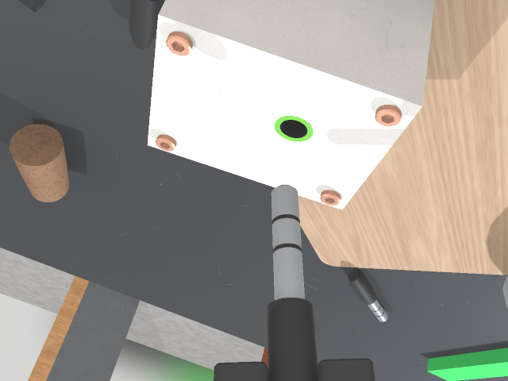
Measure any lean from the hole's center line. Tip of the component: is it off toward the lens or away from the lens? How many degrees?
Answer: Away from the lens, 5°
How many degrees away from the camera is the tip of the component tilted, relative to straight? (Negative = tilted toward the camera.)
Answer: 5°
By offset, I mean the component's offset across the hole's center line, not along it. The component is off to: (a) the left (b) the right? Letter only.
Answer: b
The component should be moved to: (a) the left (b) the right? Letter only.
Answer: a
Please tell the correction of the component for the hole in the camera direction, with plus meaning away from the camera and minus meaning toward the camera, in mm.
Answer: -2.4 mm
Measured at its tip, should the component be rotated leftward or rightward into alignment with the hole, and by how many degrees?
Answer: Rightward, 14°
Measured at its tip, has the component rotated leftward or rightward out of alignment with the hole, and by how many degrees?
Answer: Leftward, 14°
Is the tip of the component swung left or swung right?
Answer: It's swung left.
